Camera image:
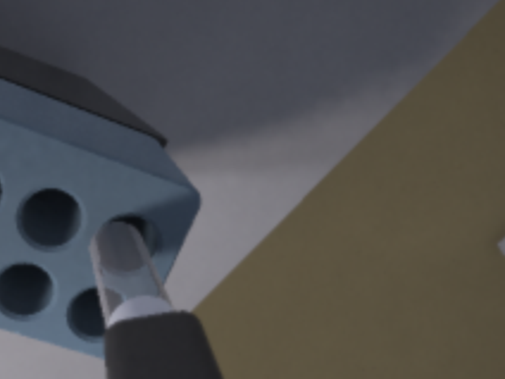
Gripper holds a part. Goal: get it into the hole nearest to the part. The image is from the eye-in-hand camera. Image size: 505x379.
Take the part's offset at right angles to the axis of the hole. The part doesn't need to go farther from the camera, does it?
Yes, it does.
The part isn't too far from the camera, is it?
No, it isn't.
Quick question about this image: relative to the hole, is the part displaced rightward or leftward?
It's displaced leftward.
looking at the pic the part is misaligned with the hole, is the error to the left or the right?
to the left
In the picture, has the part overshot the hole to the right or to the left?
It has overshot to the left.
